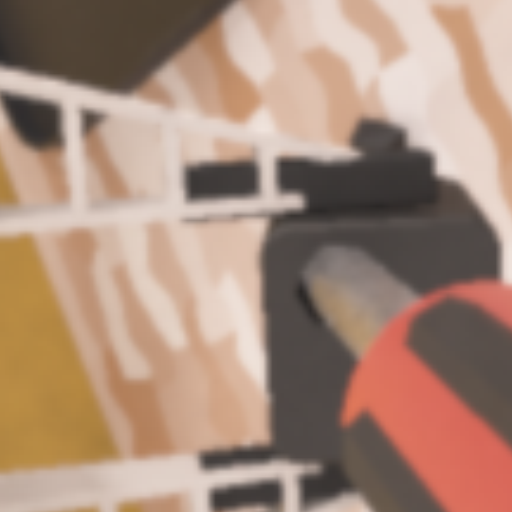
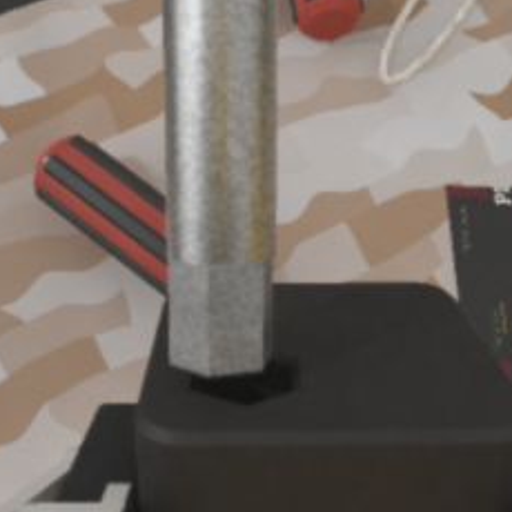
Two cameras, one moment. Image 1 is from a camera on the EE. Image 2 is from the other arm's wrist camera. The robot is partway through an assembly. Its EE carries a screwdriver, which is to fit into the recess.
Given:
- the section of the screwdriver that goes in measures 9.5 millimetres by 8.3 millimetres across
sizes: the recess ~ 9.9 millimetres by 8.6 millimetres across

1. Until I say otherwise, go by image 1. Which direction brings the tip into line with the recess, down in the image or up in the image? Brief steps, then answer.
Tip at (336, 277), recess at (337, 291)
Gap along the axis ≈ 0.8 mm
Pushed straight in, it lands at (336, 276)
Its miss has a component of 15.5 px up in the image
Scale that way ≈ 7.4 px/mm
Offset = 15.5 / 7.4 = 2.1 mm
Answer: Down
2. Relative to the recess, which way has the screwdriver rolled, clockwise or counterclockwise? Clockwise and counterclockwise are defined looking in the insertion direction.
Clockwise
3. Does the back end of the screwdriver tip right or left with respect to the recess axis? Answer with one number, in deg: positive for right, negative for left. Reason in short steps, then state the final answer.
Tip at (336, 277)
50 mm back along its center line: (423, 361)
If it were straight, that would be at (338, 363)
The difference has a component of 85.2 px right
At about 9.95 px/mm, that's 85.2 / 9.95 = 8.6 mm
Its back end leans asin(8.6 / 50) = 10° that way, so its tip points left
Answer: 10
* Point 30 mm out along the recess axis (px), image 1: (337, 339)
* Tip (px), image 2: (222, 364)
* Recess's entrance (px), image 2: (245, 372)
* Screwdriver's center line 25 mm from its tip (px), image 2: (220, 78)
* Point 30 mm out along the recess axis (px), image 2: (242, 24)
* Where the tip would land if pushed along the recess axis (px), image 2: (222, 372)
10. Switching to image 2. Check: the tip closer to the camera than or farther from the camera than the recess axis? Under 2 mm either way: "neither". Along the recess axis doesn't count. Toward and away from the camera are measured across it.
neither
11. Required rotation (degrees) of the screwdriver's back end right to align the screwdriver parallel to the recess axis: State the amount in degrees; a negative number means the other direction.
-1
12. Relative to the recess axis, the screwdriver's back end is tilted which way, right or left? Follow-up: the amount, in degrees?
Right, 1°
